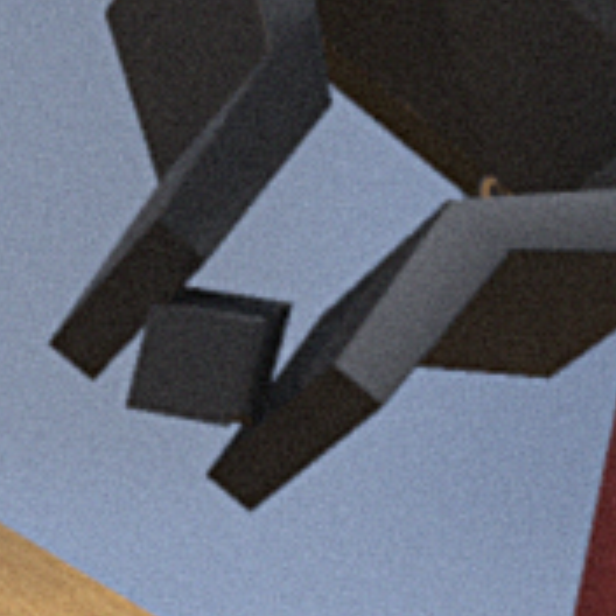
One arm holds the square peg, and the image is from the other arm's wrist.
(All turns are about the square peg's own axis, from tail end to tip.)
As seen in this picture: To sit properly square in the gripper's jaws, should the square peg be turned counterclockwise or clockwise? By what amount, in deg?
clockwise, 29.1°

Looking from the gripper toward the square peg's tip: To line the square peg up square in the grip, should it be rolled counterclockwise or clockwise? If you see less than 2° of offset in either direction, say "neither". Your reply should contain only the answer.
counterclockwise
